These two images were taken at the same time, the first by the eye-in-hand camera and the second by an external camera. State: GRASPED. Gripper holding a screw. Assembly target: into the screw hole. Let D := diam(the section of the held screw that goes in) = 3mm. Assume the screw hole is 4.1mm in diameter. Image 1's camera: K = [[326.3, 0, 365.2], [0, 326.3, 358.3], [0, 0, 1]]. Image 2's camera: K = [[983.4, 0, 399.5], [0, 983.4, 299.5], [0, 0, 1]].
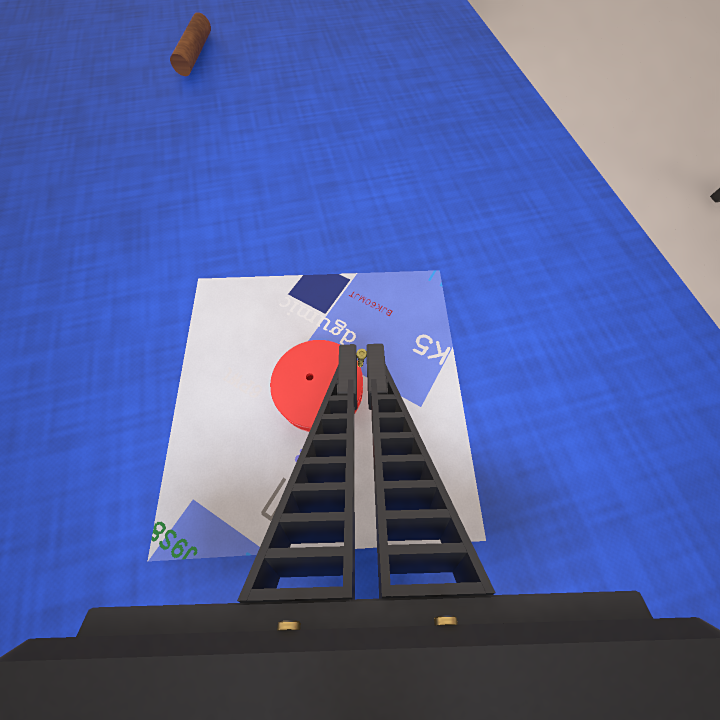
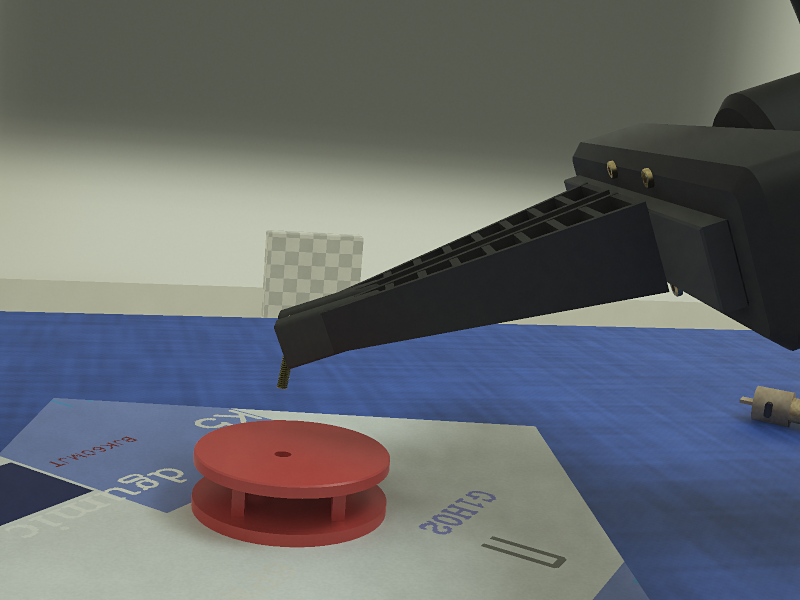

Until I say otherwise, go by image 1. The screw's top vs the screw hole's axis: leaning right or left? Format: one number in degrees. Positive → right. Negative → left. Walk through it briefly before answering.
Lower end at [360, 364]
10 mm back along its center line: [361, 359]
If it were straight, that would be at [360, 356]
The difference has a component of 0.2 px right
At about 2.11 px/mm, that's 0.2 / 2.11 = 0.1 mm
Its top leans asin(0.1 / 10) = 1° that way, so its lower end points left
Answer: 1
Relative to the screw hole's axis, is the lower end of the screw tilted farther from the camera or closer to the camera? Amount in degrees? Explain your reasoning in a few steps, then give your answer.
If it were straight, the screw would be seen about 22° from end-on
It's seen about 15° from end-on
Its top leans 22 - 15 = 7° closer to the camera, so its lower end points farther from the camera
Answer: Farther, 7°
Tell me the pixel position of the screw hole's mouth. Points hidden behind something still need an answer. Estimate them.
[309, 376]
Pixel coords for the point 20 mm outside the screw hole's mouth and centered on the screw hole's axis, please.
[303, 362]
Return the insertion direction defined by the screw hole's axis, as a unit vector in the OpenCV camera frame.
[-0.01, 0.39, 0.92]
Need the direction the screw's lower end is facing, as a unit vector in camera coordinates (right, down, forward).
[-0.05, 0.27, 0.96]
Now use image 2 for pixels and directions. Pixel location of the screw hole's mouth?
[282, 454]
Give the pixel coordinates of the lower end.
[281, 387]
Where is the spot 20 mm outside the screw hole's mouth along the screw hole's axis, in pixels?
[287, 374]
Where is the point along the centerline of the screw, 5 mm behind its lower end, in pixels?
[285, 369]
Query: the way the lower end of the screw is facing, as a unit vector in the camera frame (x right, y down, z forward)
[-0.21, 0.97, 0.13]
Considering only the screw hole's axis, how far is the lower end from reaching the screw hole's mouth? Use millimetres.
9.2 mm
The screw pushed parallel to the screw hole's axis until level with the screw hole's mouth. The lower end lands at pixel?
[279, 420]
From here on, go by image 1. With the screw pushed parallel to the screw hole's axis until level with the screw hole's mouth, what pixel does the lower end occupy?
[360, 370]
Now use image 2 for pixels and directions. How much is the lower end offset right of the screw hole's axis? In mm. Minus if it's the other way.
-1.3
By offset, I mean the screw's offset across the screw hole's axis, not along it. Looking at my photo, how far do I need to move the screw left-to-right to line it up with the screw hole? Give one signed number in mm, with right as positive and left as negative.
+1.3 mm
